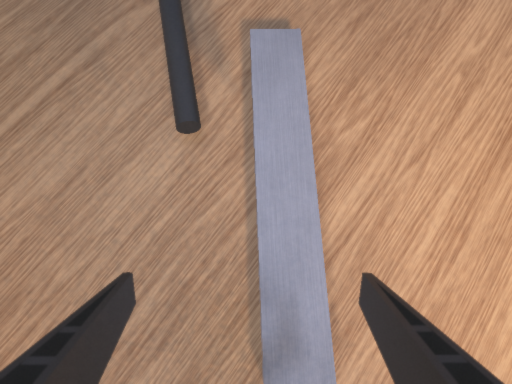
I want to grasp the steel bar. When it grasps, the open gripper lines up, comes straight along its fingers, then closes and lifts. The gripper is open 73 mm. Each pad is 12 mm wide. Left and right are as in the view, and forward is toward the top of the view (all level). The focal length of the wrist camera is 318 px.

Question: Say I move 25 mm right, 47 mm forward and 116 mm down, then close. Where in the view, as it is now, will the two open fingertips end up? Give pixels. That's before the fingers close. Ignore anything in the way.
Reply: (233, 222) and (334, 223)

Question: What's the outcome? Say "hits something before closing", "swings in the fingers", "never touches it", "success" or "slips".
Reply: swings in the fingers

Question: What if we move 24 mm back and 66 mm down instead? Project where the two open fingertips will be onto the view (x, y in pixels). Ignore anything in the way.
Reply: (174, 340) and (320, 340)

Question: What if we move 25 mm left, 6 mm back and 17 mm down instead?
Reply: (79, 305) and (278, 305)

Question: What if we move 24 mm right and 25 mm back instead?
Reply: (204, 375) and (445, 374)

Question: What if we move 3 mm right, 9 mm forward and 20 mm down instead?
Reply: (161, 266) and (347, 266)

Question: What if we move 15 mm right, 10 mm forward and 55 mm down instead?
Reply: (204, 269) and (350, 269)

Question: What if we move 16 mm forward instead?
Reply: (140, 237) and (355, 238)
